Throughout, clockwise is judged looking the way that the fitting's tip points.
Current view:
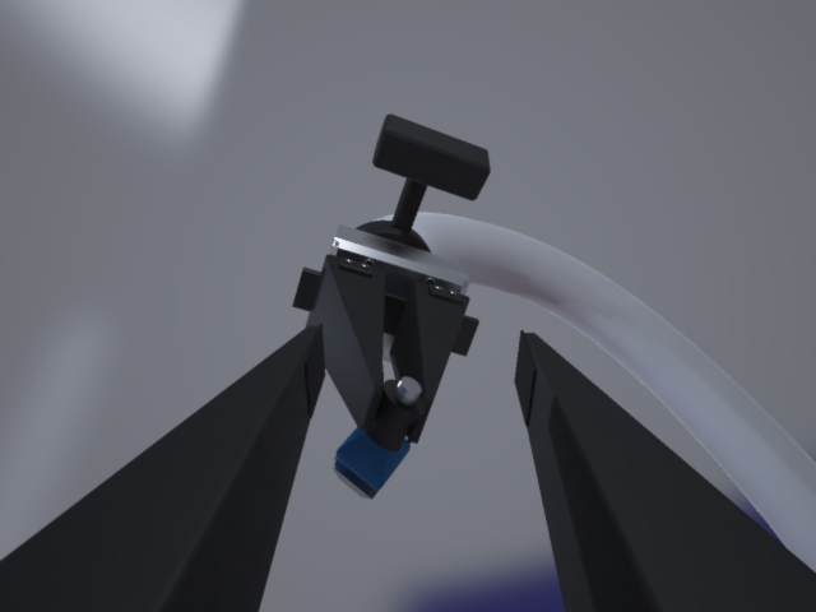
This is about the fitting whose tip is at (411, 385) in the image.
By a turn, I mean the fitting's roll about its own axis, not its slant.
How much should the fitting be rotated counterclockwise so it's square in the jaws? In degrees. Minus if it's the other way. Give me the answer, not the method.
-27
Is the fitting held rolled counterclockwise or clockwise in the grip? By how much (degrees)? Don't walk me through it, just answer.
counterclockwise, 27°
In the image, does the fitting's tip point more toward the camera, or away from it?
toward
